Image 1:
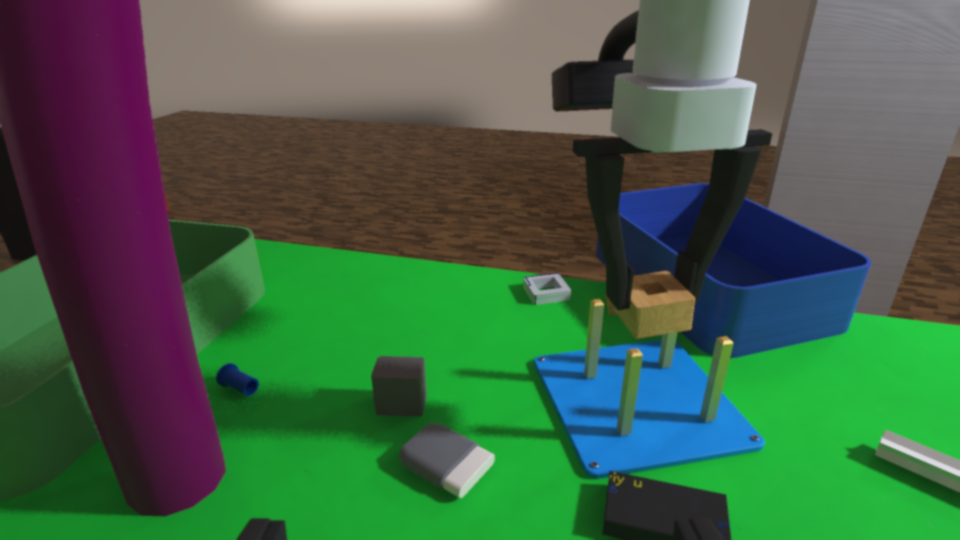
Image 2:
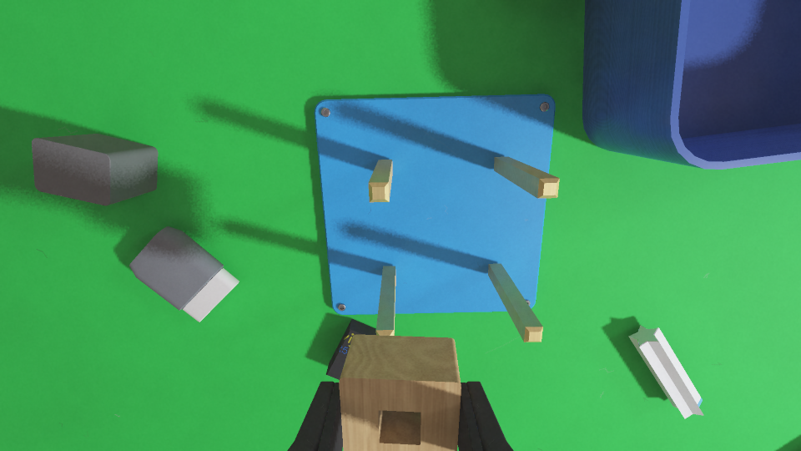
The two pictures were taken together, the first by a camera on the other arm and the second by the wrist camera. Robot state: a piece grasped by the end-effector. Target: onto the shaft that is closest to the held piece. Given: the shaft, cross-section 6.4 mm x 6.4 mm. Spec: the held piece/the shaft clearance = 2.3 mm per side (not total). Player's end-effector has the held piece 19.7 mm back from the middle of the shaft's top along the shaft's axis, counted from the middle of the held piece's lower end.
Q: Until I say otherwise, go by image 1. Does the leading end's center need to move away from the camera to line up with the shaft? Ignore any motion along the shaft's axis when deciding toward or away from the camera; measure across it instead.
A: No

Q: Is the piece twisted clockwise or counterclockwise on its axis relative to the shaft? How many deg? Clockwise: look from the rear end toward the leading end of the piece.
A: 1 deg clockwise

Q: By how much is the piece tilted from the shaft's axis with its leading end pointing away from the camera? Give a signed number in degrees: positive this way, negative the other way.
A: +2

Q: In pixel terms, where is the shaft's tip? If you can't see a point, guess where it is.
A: [635, 350]

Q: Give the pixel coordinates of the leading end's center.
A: [650, 318]

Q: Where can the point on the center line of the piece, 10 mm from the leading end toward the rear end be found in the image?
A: [652, 302]

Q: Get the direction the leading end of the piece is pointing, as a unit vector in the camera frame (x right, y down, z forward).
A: [0.07, 0.88, 0.47]

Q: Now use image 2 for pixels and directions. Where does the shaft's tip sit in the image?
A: [384, 339]

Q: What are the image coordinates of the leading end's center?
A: [403, 377]

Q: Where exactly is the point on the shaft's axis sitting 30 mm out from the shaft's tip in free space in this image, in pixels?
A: [380, 404]

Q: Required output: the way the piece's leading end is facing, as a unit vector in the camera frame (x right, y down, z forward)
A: [0.06, -0.31, 0.95]

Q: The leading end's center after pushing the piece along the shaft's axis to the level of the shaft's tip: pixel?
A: [402, 339]

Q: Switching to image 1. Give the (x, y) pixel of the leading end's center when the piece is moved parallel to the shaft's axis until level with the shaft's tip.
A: [646, 349]

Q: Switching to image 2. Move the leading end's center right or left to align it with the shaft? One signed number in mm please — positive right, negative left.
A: -6.5
